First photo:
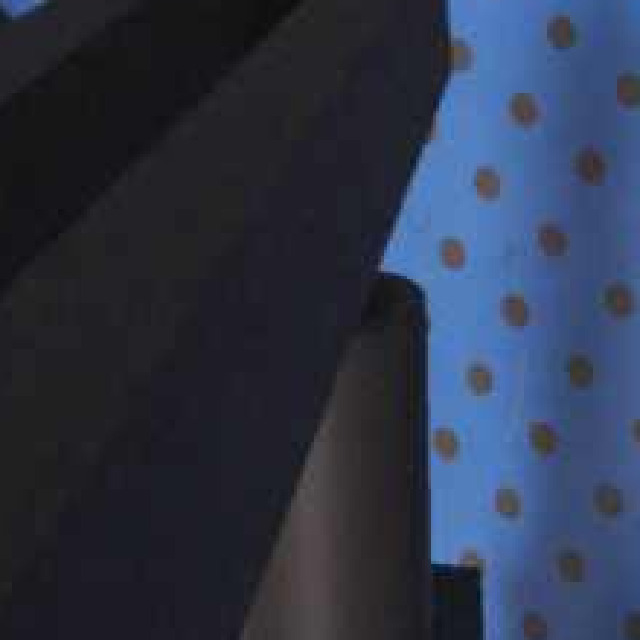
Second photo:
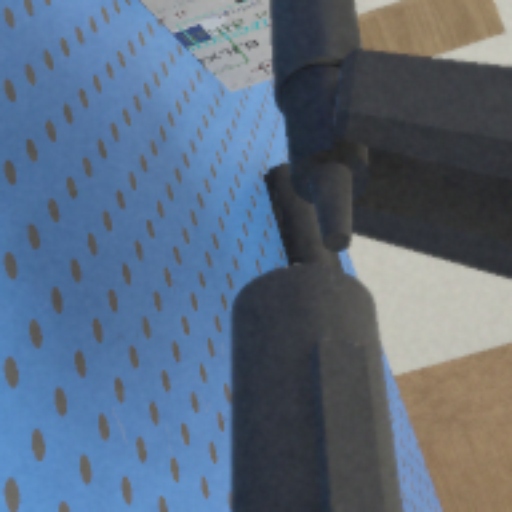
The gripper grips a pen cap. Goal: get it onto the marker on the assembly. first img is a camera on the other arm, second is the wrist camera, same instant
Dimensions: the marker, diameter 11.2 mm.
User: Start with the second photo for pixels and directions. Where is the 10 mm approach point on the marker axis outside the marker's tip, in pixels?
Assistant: (344, 315)
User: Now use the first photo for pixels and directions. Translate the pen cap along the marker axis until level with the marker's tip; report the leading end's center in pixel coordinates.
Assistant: (330, 180)
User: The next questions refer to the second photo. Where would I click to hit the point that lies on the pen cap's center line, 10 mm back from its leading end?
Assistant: (309, 397)
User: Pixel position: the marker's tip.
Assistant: (337, 242)
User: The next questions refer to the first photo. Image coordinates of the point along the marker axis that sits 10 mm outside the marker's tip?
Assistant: (334, 312)
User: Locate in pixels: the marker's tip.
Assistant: (330, 200)
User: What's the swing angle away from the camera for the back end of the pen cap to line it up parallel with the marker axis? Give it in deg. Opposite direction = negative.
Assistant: 0
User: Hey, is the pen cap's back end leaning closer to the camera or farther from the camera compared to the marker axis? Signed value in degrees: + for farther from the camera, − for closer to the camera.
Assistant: 0
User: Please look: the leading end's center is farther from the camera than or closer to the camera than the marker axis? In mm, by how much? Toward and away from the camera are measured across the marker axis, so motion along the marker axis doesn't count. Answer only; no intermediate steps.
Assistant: 5.2 mm farther
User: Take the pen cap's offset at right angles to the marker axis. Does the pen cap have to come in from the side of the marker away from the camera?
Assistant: Yes
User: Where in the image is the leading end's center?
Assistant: (334, 300)
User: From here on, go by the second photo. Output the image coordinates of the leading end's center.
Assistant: (303, 311)
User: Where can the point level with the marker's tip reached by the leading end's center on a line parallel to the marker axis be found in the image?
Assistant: (297, 230)
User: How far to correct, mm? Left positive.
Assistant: -4.5 mm
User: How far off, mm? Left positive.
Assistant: 4.5 mm
